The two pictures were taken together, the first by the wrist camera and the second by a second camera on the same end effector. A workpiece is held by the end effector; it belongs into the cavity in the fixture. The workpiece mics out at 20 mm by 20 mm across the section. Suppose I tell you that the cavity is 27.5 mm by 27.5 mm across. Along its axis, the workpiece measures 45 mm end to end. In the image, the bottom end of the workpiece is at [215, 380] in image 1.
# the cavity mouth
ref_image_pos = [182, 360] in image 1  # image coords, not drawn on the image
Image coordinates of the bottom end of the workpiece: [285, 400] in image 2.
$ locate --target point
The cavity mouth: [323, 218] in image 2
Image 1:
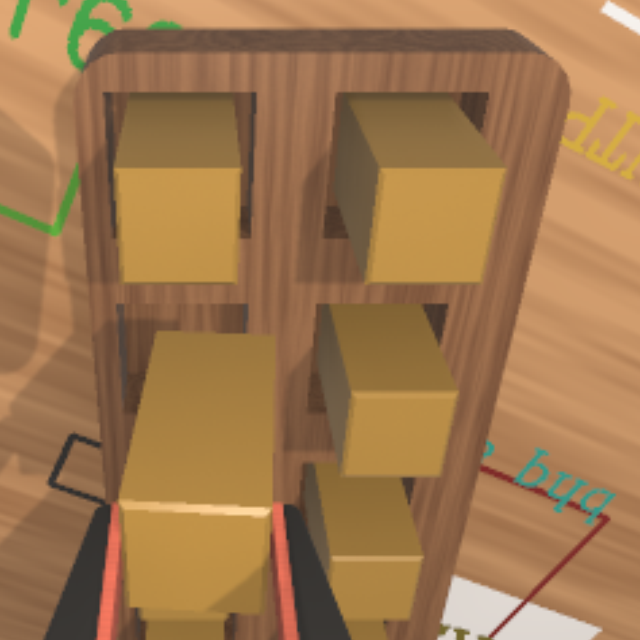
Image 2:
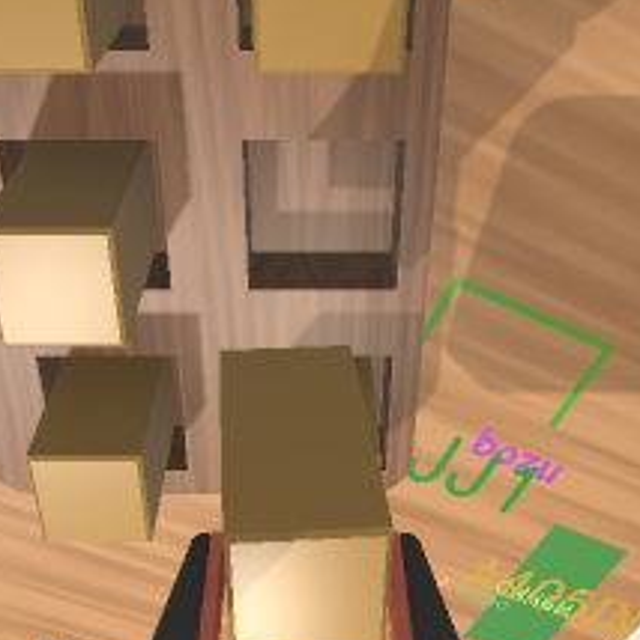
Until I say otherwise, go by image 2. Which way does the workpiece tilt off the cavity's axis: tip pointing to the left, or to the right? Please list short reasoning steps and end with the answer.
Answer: Tip at [285, 400]
30 mm back along its center line: [299, 518]
If it were straight, that would be at [282, 520]
The difference has a component of 17.5 px to the right
At about 7.44 px/mm, that's 17.5 / 7.44 = 2.4 mm
Its tail end leans asin(2.4 / 30) = 5° that way, so its tip points to the left
Answer: left
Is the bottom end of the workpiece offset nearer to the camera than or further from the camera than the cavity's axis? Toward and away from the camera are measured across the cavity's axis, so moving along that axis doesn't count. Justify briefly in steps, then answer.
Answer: Image 2: tip at [285, 400], cavity at [323, 218]
Image 1: tip at [215, 380], cavity at [182, 360]
Let g be the gap along the axis, d the offset away from image 2's camera, and s the offset to the right in image 2
s ≈ -6.3 mm
In image 2 it looks 27.7 mm out along the axis: 0.38 g + 0.92 d + 0.04 s = 27.7
In image 1 it looks 3.3 mm out along the axis: 0.52 g - 0.86 d + 0.03 s = 3.3
Solving: g = 33.8 mm, d = 16.4 mm
Answer: further
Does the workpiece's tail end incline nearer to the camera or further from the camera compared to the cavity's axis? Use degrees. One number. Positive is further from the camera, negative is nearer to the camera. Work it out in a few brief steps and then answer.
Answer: Tip at [285, 400]
30 mm back along its center line: [299, 518]
If it were straight, that would be at [282, 520]
The difference has a component of 1.6 px nearer to the camera
At about 5.71 px/mm, that's 1.6 / 5.71 = 0.3 mm
Its tail end leans asin(0.3 / 30) = 1° that way, so its tip points further from the camera
Answer: -1
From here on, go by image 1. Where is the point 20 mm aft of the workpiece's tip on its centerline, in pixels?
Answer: [207, 450]
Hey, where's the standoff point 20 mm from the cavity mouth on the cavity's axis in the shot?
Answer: [181, 412]
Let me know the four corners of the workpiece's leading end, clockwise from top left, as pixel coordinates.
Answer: [161, 332], [270, 336], [265, 425], [164, 421]
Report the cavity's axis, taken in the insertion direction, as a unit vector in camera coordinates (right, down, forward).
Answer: [0.00, -0.61, 0.79]
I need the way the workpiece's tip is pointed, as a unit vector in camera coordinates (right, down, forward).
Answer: [0.08, -0.62, 0.78]
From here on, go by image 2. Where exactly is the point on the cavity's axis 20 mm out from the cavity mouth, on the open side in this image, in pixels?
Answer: [325, 267]
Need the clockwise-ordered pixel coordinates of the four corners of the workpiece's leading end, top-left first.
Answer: [224, 352], [344, 347], [341, 445], [230, 450]
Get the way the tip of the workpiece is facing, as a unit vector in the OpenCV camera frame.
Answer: [-0.08, -0.60, 0.79]
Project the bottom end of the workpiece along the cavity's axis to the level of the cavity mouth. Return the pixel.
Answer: [288, 302]
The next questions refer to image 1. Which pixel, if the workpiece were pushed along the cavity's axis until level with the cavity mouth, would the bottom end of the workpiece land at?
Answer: [212, 291]
